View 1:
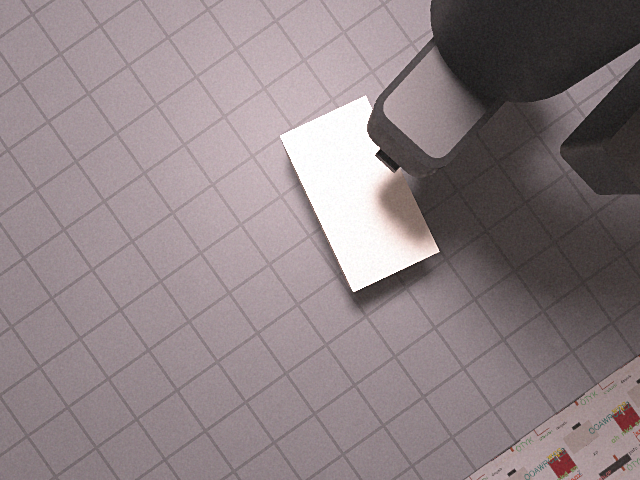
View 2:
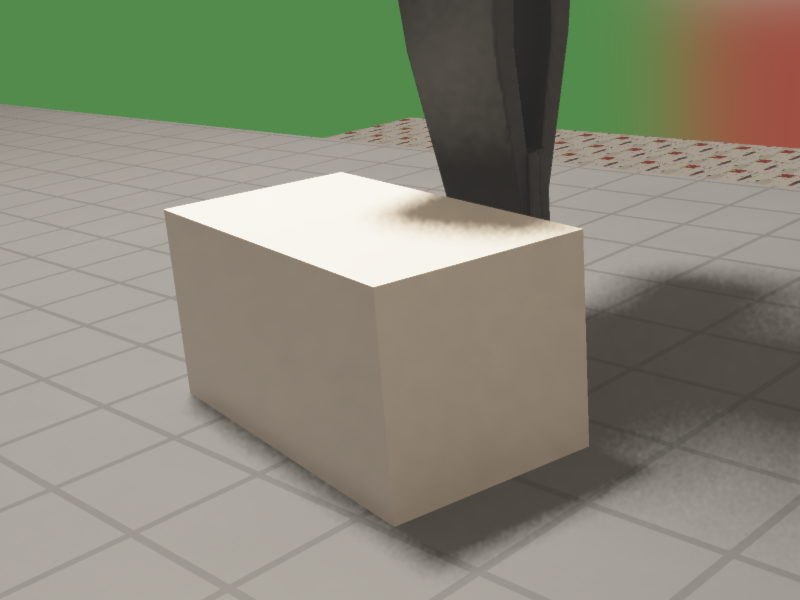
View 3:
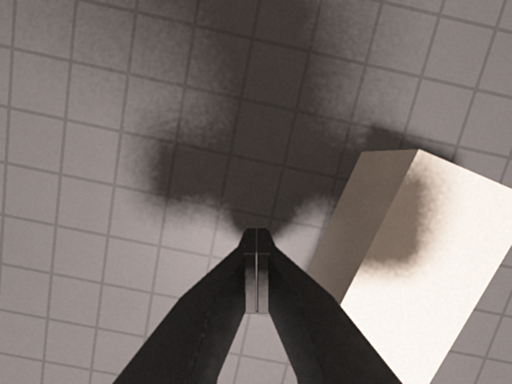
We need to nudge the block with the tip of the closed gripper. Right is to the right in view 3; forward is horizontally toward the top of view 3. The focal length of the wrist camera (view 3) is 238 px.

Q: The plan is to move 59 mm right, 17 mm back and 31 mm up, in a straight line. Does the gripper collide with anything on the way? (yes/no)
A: yes

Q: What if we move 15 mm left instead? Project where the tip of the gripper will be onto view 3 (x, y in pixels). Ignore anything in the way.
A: [229, 251]

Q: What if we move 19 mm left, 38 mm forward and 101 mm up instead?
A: [89, 284]

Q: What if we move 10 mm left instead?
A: [238, 251]

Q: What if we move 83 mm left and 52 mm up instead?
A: [11, 310]
